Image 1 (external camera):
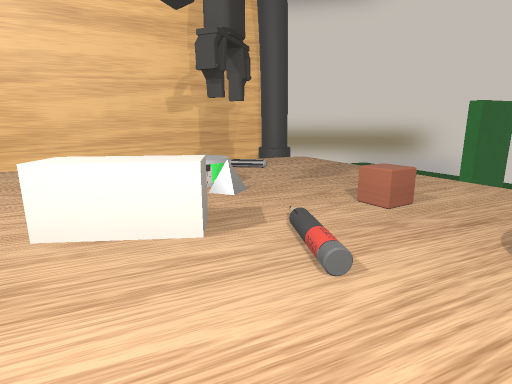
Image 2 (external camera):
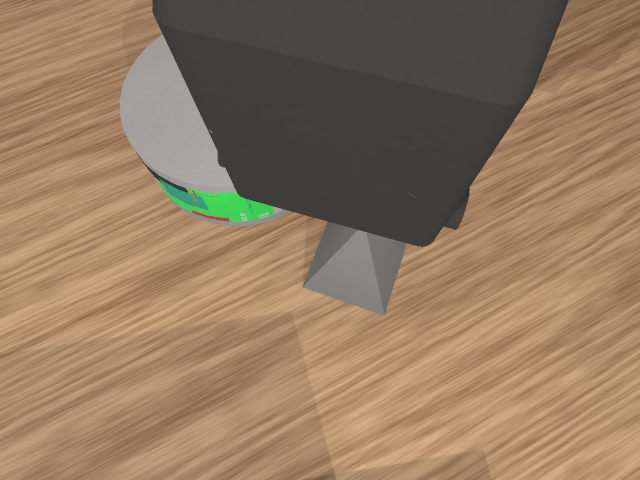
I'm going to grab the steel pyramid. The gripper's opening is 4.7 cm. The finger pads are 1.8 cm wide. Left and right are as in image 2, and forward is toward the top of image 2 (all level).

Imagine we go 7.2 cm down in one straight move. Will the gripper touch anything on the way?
No
